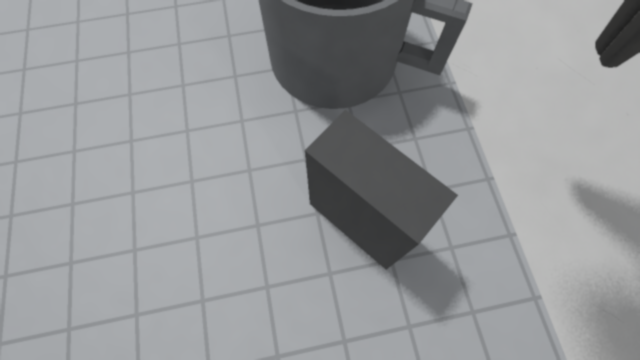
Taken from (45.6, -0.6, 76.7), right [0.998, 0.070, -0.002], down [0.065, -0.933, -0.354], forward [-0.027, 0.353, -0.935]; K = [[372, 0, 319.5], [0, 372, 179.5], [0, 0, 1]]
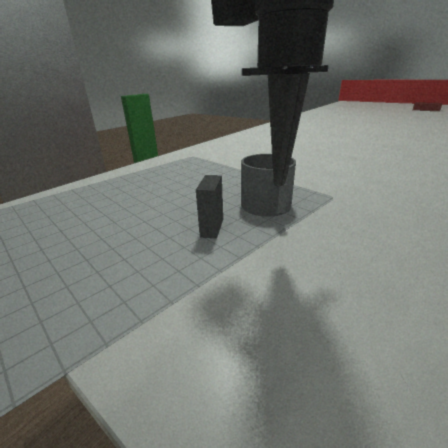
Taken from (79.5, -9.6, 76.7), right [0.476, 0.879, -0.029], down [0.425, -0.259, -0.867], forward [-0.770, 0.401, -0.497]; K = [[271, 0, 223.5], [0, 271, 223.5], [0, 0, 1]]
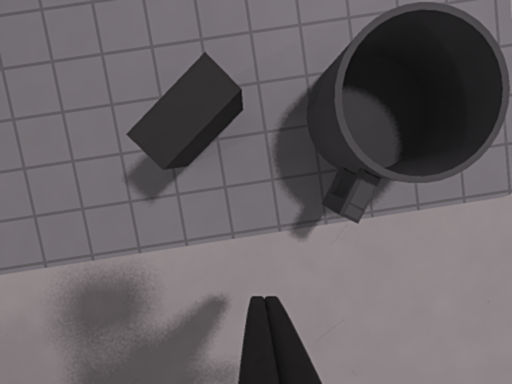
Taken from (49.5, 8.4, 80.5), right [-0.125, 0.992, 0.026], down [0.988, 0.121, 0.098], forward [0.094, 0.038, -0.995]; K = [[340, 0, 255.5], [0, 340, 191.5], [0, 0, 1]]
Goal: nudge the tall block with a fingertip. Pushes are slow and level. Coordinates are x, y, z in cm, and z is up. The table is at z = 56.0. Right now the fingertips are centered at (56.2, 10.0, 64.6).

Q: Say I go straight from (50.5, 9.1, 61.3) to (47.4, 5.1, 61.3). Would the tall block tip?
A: Yes.
